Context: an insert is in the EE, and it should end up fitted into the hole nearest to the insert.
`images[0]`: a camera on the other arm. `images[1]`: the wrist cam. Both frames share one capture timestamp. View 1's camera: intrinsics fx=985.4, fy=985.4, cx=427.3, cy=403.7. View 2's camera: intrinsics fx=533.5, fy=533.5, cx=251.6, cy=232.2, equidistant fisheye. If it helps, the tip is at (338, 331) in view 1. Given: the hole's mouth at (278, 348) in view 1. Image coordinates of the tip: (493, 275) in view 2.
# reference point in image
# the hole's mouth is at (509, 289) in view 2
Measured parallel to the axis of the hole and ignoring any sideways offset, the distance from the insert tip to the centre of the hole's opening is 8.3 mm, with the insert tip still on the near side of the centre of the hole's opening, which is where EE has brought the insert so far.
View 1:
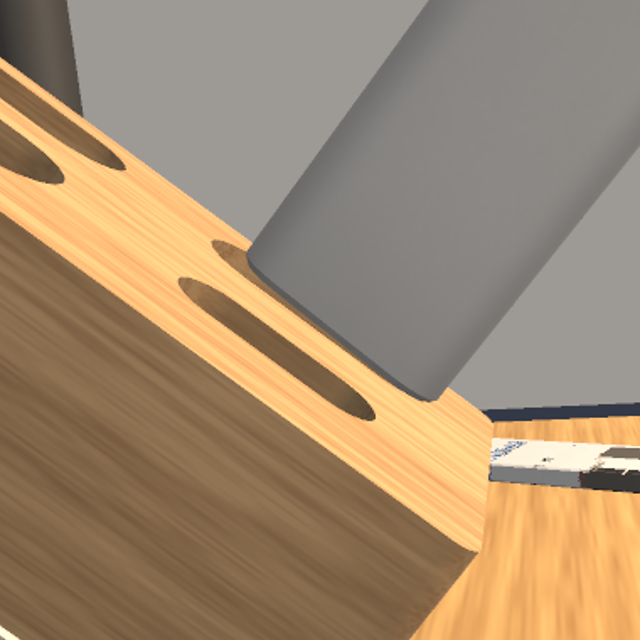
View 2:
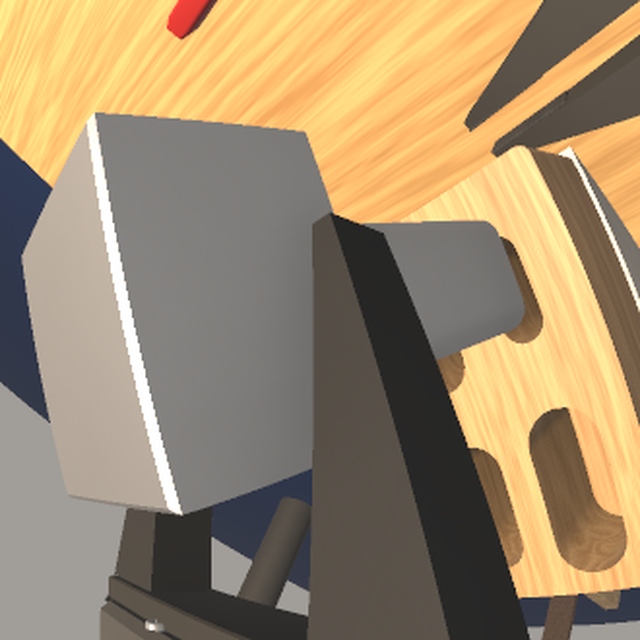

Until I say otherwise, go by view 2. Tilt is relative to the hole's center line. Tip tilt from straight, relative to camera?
2° toward the camera.
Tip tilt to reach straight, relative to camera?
2° away from the camera.
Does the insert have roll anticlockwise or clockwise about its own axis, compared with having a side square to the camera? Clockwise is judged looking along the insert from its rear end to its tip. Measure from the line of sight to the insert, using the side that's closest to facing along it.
Anticlockwise
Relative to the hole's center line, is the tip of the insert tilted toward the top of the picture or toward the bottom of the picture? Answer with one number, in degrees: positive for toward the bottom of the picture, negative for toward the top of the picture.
1
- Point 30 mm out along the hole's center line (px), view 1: (384, 196)
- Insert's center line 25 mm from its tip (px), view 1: (433, 206)
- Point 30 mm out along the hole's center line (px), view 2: (469, 303)
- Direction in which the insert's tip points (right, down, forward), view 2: [0.81, -0.03, 0.59]
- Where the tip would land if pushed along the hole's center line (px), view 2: (503, 272)
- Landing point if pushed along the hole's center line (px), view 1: (309, 371)
